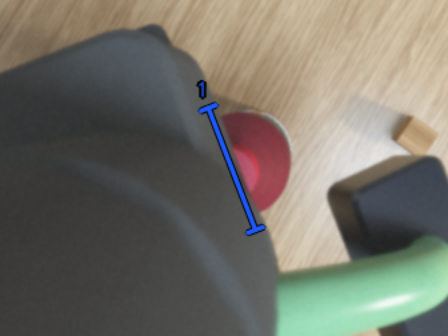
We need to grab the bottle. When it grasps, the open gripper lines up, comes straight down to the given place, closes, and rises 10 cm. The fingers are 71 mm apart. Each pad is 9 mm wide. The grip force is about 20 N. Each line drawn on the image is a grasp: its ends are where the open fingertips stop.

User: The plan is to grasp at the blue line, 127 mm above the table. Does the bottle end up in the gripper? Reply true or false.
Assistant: true
